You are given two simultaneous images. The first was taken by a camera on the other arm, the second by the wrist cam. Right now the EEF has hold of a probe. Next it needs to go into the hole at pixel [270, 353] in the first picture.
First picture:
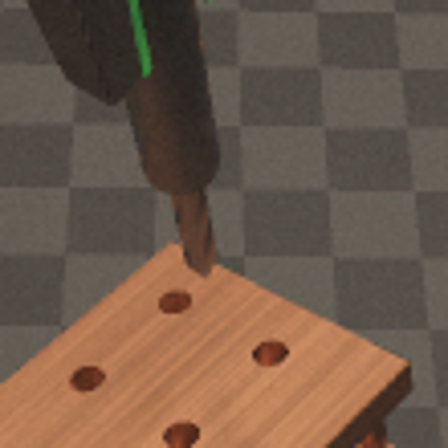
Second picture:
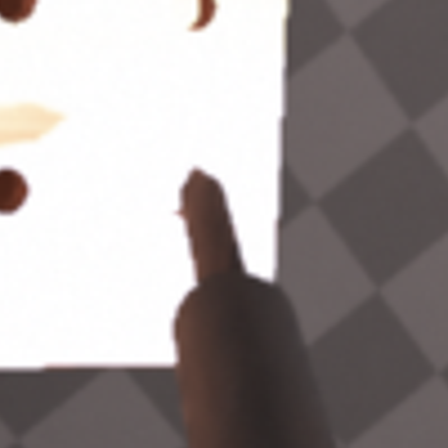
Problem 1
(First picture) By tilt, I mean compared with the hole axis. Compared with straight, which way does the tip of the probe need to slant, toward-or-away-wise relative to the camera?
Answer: Toward the camera
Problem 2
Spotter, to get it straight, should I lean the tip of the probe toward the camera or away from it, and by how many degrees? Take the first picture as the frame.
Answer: Toward the camera, 21.3°
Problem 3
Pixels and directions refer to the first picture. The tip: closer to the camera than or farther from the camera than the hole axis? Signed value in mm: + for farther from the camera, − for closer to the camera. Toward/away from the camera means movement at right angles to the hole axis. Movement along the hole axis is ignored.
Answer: -0.4
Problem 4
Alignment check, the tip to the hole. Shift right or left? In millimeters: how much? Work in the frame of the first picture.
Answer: 8.2 mm right
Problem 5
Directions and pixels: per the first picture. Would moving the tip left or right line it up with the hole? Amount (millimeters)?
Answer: 8.2 mm right
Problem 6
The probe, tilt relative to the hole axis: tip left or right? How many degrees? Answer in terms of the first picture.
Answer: 0.5 deg left
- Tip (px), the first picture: (205, 277)
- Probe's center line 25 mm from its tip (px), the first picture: (190, 205)
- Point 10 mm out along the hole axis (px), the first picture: (262, 311)
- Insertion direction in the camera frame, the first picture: [0.15, 0.73, 0.66]
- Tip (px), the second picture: (195, 167)
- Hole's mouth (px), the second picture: (186, 193)
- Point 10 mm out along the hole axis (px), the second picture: (215, 203)
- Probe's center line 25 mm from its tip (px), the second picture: (218, 264)
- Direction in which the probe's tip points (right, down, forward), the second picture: [-0.02, -0.29, 0.96]
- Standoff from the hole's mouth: 20.3 mm
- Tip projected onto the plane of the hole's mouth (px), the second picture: (137, 150)
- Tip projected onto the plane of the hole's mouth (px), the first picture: (223, 364)
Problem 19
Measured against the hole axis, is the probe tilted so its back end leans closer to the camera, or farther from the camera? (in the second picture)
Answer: Closer
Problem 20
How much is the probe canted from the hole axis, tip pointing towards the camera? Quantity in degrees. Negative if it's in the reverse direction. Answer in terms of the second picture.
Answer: -9.0
